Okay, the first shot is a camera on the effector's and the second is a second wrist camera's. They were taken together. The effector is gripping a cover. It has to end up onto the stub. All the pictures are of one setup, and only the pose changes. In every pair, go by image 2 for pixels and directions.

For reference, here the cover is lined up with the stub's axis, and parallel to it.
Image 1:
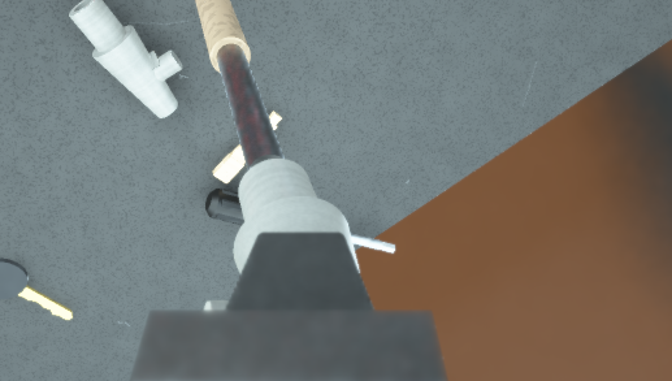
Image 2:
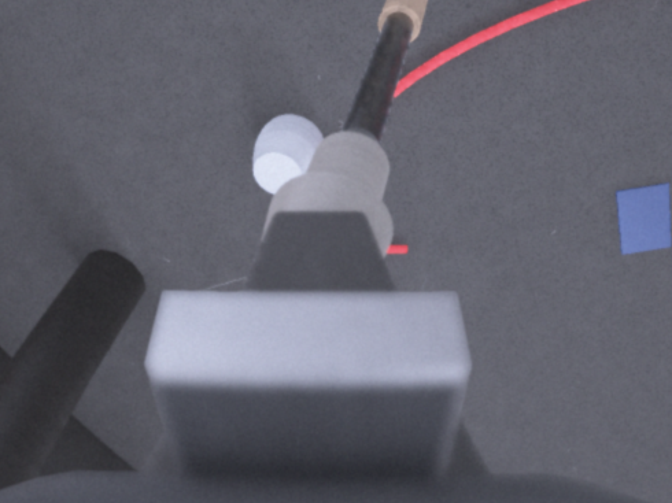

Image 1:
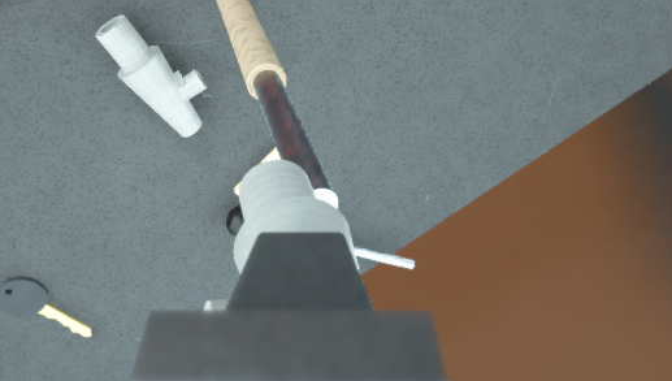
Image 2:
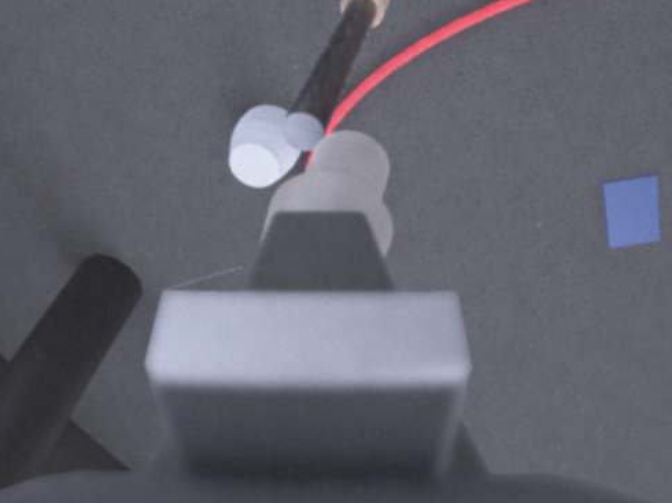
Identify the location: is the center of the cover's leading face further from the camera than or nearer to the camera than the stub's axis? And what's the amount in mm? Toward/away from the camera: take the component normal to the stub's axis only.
2.3 mm further
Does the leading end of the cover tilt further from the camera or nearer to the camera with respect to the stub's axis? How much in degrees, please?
0.0°
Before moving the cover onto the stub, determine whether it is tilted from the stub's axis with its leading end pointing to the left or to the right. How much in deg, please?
0.0°

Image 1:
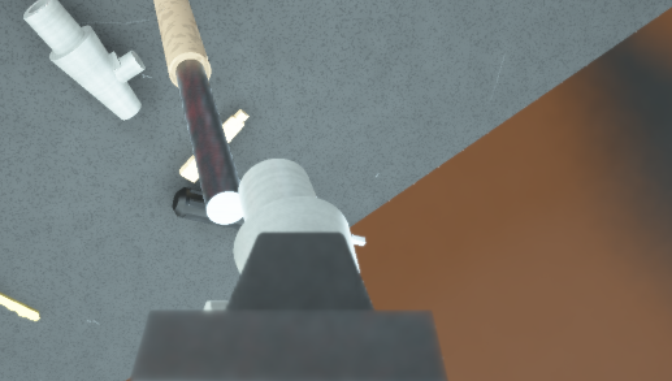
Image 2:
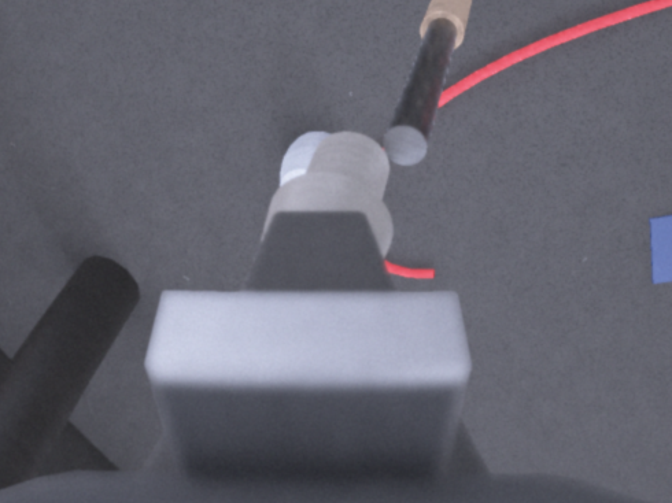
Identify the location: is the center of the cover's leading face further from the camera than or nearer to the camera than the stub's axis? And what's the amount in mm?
7.5 mm further
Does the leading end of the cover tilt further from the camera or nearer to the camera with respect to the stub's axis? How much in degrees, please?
1.9° nearer
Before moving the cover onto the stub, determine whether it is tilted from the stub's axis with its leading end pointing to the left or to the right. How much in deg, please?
3.0° left

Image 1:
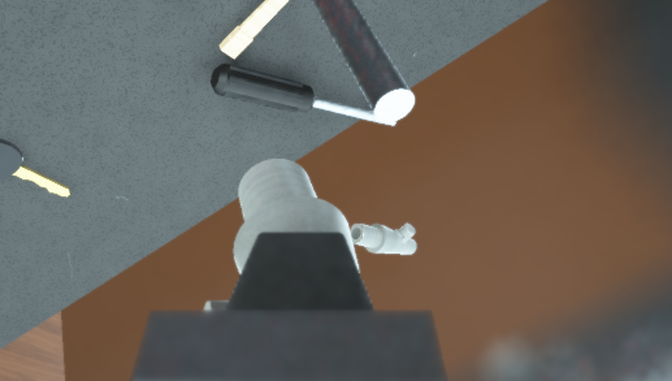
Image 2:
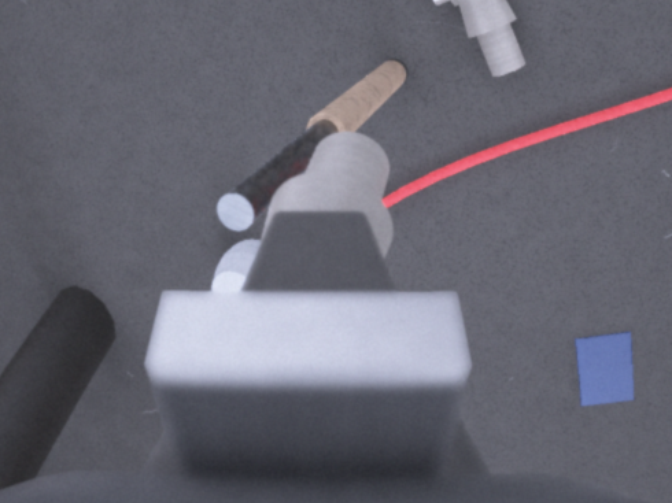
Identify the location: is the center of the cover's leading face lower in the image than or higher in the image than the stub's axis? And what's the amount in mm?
14.8 mm higher
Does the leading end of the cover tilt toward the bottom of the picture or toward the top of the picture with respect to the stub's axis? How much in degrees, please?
15.2° up
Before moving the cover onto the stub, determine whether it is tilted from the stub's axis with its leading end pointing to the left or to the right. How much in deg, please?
3.8° left
